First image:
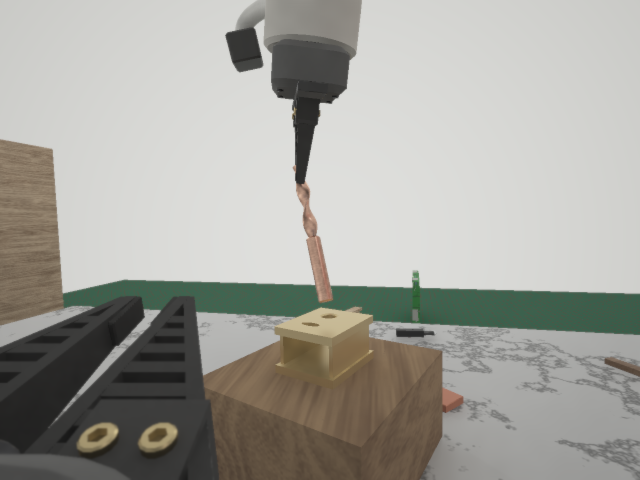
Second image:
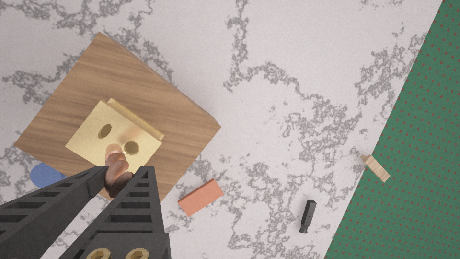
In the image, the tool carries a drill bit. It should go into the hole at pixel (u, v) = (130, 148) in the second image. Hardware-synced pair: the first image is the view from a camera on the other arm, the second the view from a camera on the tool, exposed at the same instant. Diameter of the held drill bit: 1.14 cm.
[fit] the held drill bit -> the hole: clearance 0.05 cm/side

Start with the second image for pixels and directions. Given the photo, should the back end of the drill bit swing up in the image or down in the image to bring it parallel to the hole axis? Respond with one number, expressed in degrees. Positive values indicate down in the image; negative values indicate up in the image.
+9
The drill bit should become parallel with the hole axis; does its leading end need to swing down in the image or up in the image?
Up
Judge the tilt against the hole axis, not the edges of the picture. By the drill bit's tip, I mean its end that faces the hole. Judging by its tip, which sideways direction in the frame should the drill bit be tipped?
Right
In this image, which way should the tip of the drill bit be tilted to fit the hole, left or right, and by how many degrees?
Right, 17 degrees
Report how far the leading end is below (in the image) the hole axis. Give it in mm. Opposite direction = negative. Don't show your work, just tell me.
-3.2
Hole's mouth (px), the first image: [329, 315]
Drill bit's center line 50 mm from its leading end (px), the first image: [313, 239]
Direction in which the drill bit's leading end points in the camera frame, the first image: [0.20, 0.95, -0.22]
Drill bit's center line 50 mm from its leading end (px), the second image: [115, 159]
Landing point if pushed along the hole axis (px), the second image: [118, 145]
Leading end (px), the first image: [326, 301]
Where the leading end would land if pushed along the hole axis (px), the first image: [326, 319]
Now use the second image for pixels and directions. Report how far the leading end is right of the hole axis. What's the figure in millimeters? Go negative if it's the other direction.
-10.0
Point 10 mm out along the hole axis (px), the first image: [328, 303]
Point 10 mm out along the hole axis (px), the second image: [128, 151]
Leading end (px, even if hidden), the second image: [113, 150]
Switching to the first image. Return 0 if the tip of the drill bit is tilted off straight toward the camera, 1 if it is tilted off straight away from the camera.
0
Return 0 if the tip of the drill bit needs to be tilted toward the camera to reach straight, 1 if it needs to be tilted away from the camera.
1
